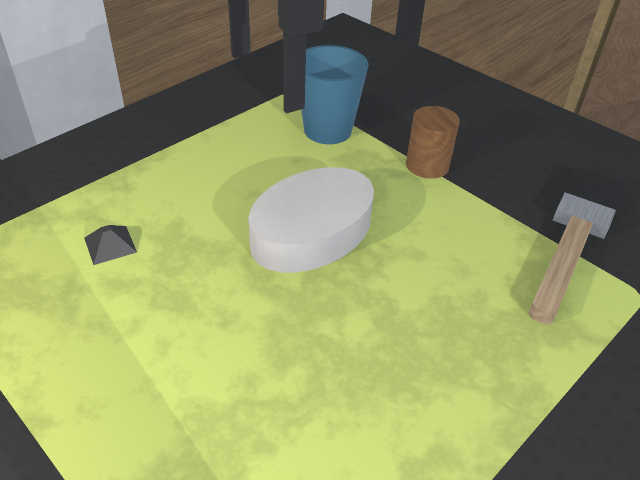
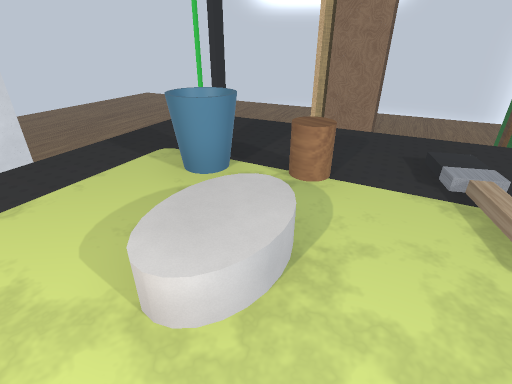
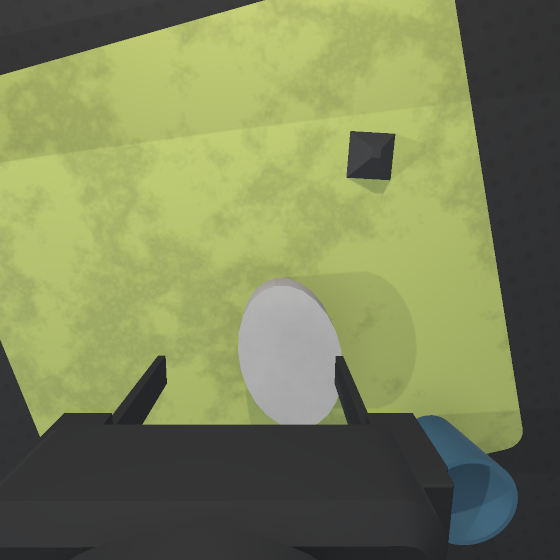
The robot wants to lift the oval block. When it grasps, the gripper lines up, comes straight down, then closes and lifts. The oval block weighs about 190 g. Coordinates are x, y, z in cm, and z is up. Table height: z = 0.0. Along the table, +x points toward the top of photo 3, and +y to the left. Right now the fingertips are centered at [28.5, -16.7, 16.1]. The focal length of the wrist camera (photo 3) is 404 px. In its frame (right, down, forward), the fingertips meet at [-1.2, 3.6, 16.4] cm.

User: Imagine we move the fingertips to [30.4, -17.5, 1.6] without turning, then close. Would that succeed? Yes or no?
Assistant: No
